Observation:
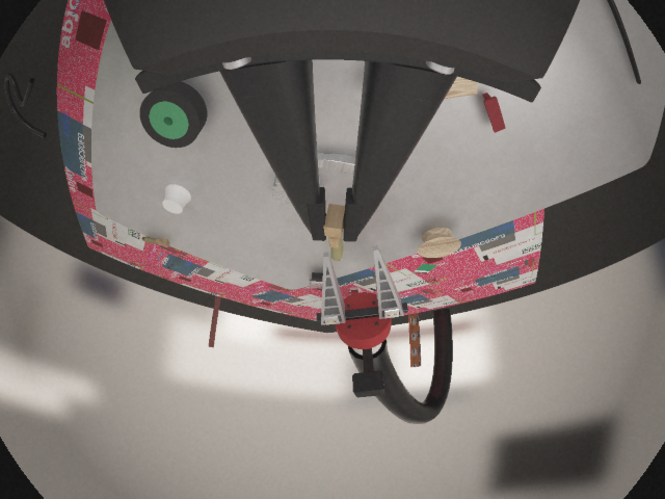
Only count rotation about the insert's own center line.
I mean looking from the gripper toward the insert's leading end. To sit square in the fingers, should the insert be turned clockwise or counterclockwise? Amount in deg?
counterclockwise, 9°

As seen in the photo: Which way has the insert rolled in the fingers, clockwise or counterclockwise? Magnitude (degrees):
clockwise, 9°

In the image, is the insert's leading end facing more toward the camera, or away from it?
away

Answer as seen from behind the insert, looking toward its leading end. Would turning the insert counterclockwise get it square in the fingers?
yes
